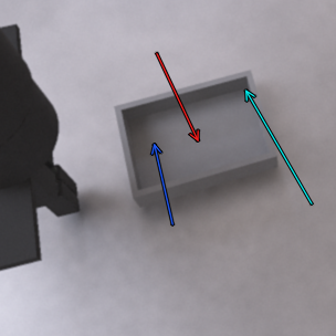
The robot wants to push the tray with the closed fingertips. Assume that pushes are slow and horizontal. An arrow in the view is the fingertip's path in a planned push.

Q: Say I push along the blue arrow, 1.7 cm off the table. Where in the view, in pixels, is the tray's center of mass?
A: (197, 138)

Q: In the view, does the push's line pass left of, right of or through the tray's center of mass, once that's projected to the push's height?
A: Left of it

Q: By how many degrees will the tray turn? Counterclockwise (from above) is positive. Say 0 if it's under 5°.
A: -34
